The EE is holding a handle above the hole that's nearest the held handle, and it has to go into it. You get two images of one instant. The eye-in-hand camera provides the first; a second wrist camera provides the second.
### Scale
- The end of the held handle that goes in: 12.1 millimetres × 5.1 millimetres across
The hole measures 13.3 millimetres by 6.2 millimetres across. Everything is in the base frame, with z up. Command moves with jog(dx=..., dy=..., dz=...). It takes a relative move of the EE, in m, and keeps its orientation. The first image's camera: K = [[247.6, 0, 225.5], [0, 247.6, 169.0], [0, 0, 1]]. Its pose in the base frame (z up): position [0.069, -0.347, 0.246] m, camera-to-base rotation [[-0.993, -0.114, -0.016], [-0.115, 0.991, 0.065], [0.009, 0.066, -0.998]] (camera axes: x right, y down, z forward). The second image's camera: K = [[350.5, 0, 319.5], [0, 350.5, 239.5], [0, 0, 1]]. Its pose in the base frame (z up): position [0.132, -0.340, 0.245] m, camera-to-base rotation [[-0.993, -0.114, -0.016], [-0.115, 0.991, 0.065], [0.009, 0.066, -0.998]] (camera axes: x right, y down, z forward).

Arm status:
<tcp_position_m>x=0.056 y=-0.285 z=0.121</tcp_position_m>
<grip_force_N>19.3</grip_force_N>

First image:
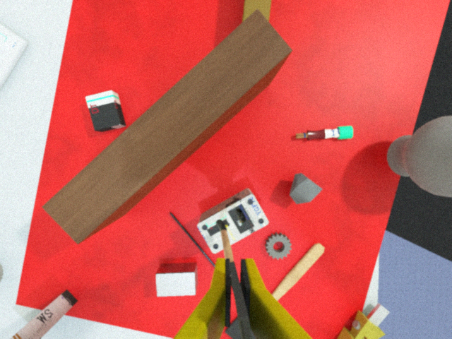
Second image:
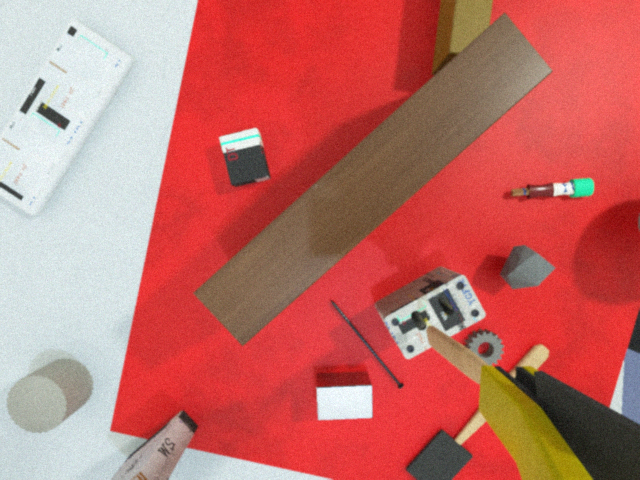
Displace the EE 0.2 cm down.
jog(dx=0.000, dy=0.000, dz=-0.002)

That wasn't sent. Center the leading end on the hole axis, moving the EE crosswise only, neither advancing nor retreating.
jog(dx=0.003, dy=-0.004, dz=0.000)
